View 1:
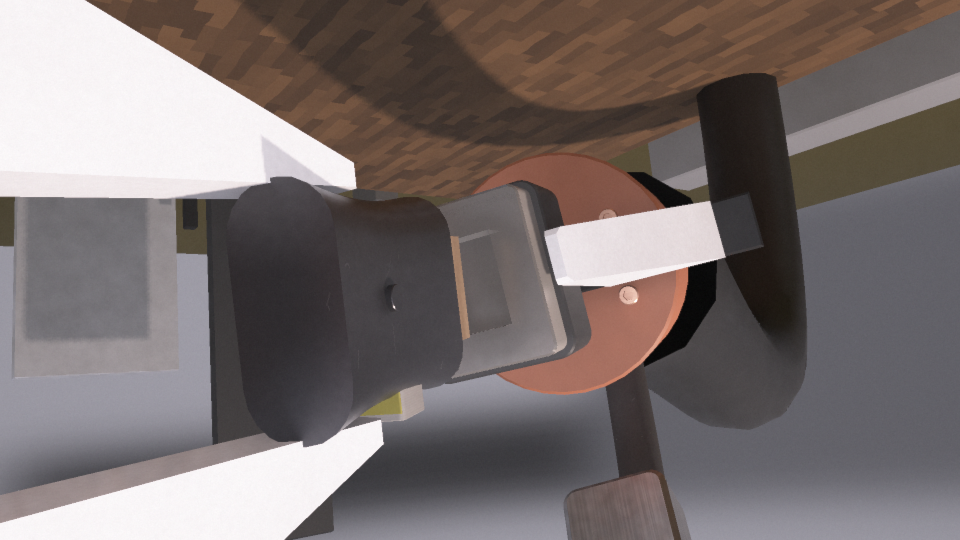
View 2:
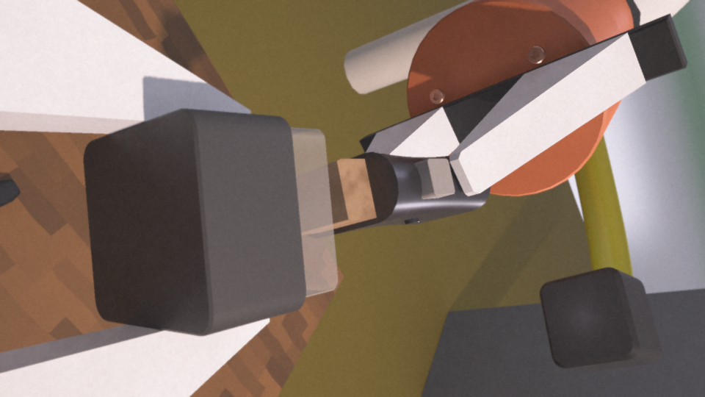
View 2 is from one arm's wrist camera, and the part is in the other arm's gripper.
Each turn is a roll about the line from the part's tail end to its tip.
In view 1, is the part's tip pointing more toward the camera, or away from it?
away
